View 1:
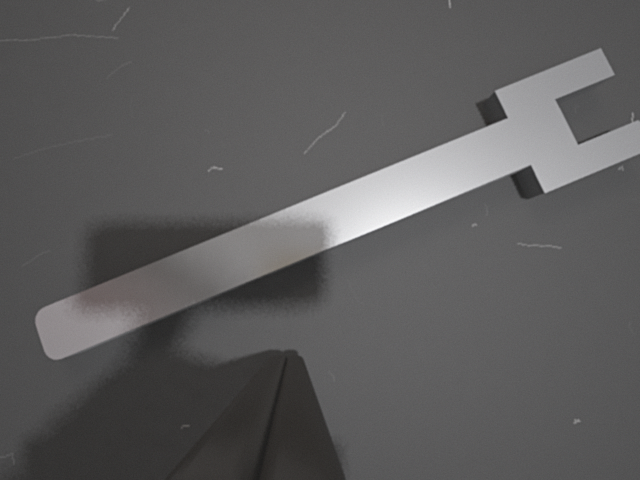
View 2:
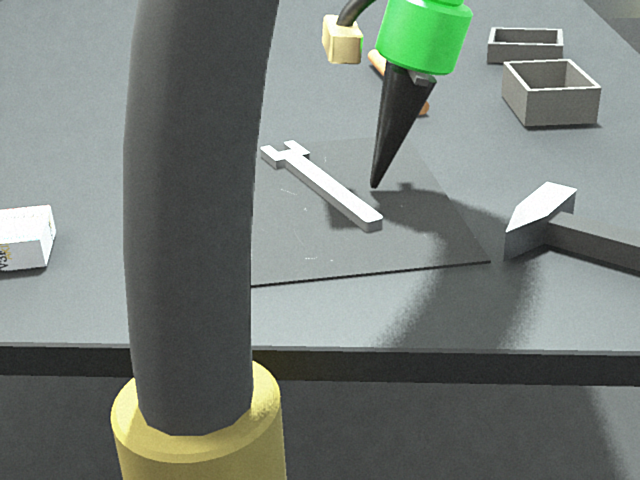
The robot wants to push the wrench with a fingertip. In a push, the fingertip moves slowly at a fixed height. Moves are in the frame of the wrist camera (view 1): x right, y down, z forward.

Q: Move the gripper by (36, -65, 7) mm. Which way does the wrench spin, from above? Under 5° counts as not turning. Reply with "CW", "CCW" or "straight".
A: straight
